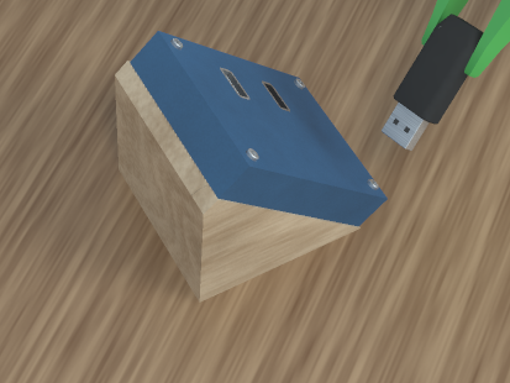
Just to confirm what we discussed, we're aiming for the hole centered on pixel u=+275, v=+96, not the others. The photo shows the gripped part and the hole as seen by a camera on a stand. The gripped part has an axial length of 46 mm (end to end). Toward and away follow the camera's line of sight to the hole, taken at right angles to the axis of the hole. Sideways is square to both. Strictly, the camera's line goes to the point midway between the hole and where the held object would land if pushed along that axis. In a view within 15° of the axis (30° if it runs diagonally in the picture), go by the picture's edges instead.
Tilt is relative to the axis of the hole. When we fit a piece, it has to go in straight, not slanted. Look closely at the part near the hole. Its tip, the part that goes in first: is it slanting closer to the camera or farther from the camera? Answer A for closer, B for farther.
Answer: A
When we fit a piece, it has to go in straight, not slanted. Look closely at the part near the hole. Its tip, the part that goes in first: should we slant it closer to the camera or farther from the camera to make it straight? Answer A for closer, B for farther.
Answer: B
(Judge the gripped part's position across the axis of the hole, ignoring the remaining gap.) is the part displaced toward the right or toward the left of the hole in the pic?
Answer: toward the right
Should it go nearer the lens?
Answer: No
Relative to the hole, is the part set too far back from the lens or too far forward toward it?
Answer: Too far forward toward the lens, 15.3 mm.
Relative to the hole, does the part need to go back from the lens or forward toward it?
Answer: Back from the lens, 15.3 mm.
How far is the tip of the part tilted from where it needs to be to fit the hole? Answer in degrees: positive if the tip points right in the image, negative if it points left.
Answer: +14°
